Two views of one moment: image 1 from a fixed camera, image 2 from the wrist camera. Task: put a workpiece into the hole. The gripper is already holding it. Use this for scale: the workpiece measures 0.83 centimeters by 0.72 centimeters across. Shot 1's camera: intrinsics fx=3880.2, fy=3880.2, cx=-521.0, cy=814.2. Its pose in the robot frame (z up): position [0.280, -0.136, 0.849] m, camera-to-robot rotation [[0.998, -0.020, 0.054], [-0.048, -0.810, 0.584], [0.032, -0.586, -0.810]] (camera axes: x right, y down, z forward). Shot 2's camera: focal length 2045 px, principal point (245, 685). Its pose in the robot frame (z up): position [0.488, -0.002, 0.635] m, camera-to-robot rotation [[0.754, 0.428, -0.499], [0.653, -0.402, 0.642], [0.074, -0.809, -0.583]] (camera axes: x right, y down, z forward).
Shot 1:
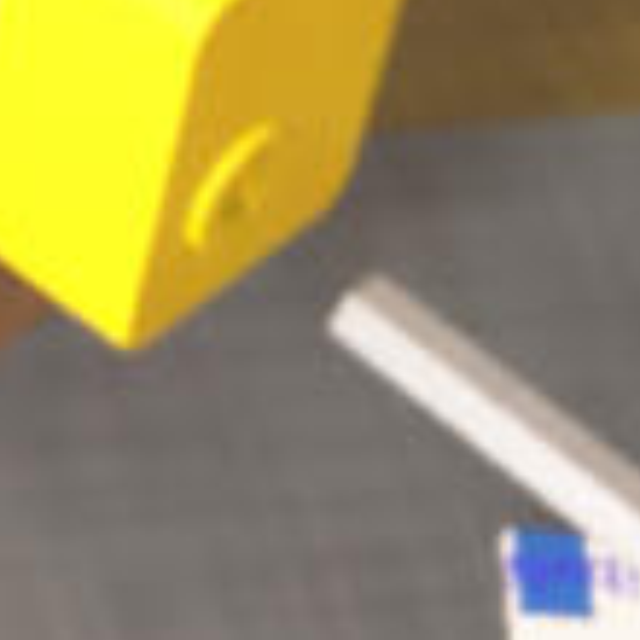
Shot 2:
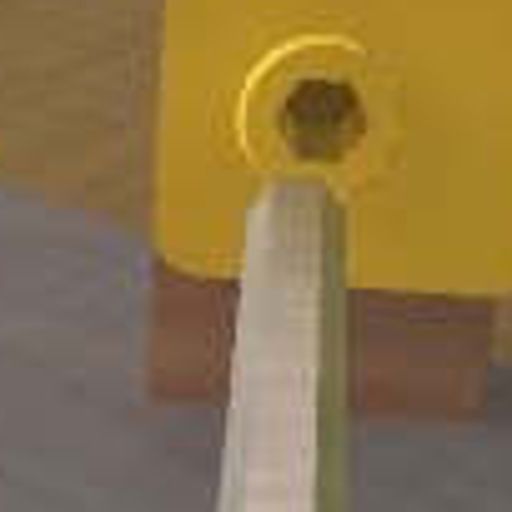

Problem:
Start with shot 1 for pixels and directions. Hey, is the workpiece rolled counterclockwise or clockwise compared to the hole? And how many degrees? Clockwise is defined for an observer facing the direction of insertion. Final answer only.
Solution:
4 degrees counterclockwise
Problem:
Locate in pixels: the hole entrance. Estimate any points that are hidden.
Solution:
(247, 190)
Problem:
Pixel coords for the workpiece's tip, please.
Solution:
(354, 304)
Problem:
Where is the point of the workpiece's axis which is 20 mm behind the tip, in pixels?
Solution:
(507, 422)
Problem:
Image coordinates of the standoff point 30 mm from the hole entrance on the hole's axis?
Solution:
(480, 355)
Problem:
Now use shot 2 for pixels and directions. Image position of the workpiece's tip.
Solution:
(297, 213)
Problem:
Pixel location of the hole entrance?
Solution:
(321, 122)
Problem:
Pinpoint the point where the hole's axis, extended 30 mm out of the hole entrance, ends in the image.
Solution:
(330, 259)
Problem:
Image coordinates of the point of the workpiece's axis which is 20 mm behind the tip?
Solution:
(292, 321)
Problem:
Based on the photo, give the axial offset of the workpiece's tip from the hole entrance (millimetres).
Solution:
16.3
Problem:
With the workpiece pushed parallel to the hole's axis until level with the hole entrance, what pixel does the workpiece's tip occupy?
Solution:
(295, 142)
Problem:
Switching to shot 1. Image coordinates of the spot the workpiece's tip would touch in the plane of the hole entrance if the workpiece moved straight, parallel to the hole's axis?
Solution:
(229, 215)
